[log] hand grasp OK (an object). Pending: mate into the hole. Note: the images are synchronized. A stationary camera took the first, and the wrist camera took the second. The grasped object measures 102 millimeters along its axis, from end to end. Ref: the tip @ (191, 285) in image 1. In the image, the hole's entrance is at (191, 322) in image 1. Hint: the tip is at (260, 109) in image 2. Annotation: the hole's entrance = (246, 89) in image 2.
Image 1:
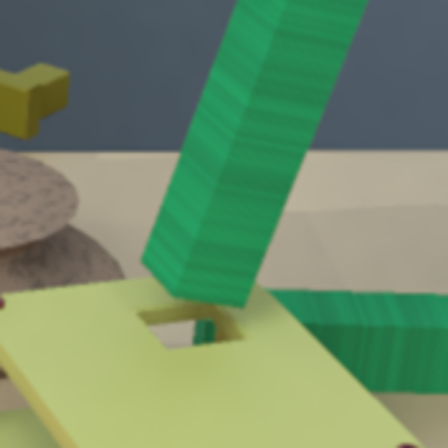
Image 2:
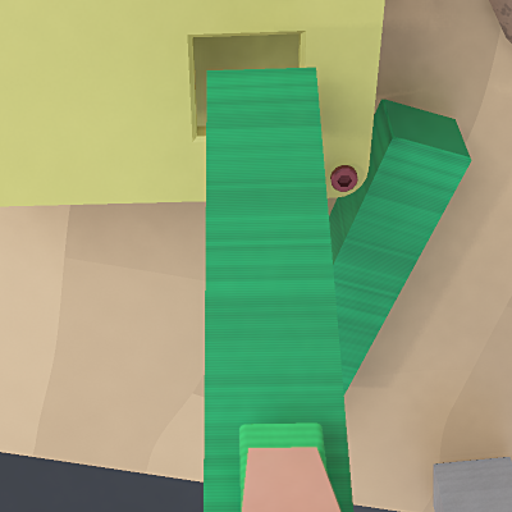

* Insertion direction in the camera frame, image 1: [0.00, 0.87, 0.50]
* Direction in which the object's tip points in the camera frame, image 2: [0.01, -0.85, 0.52]
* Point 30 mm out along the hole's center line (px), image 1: (202, 218)
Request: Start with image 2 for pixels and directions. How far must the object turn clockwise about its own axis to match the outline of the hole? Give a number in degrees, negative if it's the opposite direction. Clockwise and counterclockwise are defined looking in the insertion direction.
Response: 0
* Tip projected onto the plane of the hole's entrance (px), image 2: (259, 89)
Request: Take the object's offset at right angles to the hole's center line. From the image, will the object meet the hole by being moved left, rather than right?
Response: Yes
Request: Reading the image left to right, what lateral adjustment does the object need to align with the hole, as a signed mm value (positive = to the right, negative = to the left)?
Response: -2.6 mm
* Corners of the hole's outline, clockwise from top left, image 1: (134, 308), (212, 299), (249, 337), (169, 347)
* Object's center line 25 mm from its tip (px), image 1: (224, 198)
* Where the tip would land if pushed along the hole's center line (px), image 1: (187, 318)
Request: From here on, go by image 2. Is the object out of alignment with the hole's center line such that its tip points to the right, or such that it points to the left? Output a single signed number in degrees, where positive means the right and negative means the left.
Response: +1
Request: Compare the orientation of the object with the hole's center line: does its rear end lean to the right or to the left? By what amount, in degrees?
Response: 1° left
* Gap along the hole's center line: 9.5 mm
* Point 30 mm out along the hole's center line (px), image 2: (250, 159)
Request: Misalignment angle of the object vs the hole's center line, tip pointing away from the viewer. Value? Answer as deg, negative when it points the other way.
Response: -16
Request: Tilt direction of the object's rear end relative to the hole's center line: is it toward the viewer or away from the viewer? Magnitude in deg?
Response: 16° away
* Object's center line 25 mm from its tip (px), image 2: (263, 200)
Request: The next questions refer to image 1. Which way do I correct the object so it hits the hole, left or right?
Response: right
